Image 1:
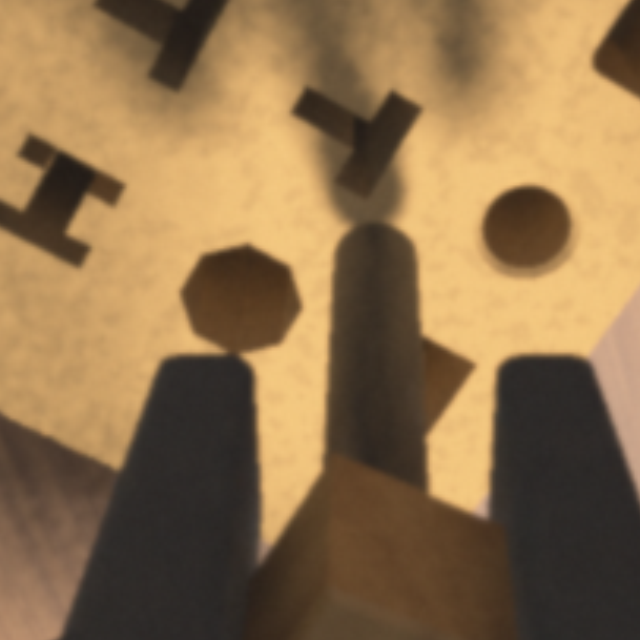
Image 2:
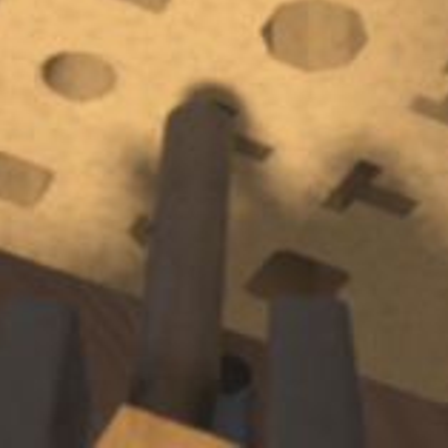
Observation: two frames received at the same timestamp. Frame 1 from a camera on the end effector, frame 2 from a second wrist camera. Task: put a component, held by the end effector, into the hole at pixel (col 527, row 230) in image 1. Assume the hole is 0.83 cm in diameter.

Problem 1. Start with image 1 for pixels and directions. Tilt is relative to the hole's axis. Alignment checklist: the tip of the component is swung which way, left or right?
right

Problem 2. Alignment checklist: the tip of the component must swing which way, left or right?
left

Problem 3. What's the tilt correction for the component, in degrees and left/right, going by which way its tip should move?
1.6° left

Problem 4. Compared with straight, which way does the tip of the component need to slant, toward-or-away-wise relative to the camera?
Away from the camera

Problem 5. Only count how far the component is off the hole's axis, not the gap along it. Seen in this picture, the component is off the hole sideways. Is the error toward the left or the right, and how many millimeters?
Toward the left, 13.8 mm

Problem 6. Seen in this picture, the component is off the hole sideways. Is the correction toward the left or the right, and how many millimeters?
Toward the right, 13.8 mm
